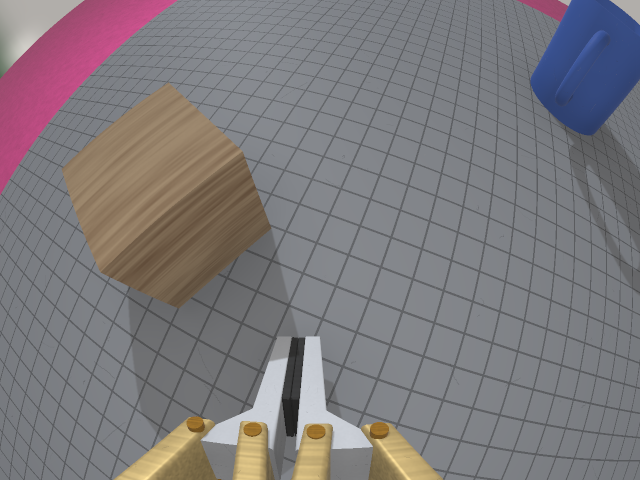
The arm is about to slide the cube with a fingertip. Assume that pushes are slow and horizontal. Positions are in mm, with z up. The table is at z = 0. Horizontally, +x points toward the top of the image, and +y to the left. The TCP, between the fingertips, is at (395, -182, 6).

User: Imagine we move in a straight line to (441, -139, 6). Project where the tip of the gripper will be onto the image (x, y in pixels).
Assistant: (207, 246)

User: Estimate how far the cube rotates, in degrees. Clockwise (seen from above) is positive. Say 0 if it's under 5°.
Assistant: 0

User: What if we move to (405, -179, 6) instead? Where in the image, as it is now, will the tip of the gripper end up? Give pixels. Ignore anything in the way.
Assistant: (291, 329)
